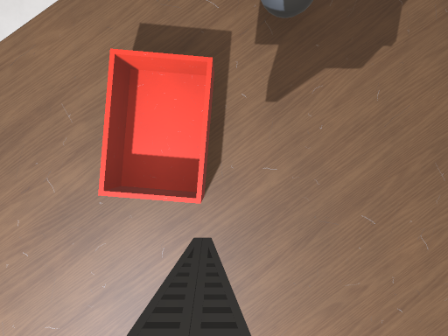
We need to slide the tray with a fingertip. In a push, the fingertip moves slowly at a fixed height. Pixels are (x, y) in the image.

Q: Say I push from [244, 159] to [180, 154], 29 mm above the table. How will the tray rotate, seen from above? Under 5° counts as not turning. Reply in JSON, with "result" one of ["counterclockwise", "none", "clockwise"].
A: {"result": "clockwise"}

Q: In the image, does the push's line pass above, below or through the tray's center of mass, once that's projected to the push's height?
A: Below it

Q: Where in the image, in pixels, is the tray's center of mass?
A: [162, 129]

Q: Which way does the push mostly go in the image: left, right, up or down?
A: left
